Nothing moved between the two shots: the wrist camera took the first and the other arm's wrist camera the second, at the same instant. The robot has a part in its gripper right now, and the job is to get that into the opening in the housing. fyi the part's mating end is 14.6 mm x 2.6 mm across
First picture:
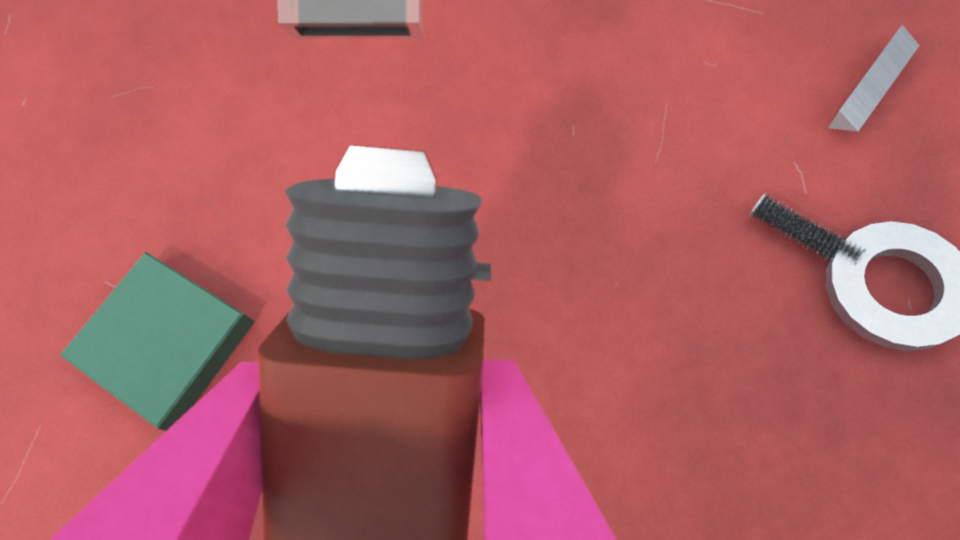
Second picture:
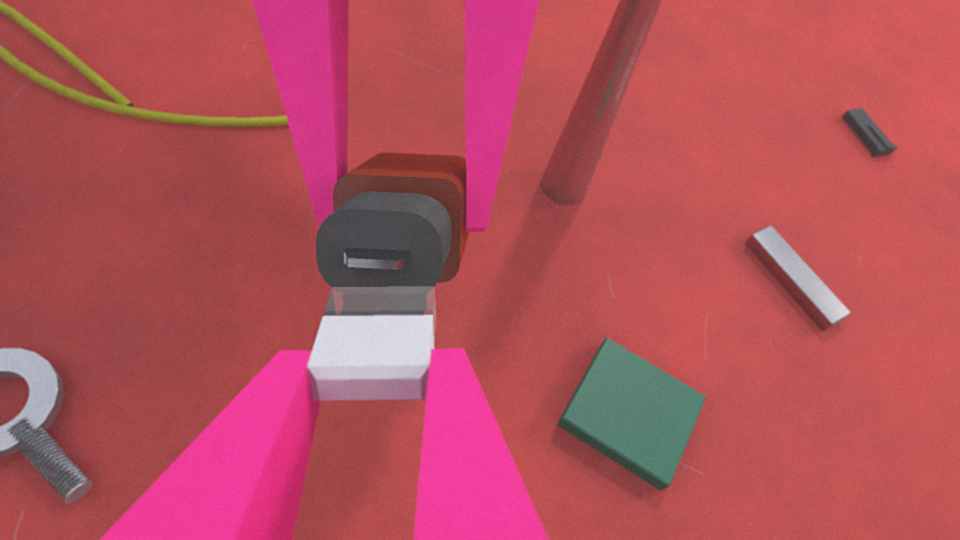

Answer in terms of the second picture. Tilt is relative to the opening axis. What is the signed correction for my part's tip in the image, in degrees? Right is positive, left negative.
8°

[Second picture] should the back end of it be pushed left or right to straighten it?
left

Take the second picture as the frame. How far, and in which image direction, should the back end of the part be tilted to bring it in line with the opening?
8° to the left

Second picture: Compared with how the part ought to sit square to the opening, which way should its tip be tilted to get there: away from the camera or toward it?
Away from the camera

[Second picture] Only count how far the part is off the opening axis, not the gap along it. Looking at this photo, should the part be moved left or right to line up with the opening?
It should be moved right.

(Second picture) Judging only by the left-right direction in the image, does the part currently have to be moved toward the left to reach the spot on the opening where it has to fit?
No

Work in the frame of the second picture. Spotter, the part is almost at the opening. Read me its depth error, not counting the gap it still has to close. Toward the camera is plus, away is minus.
-2.5 mm
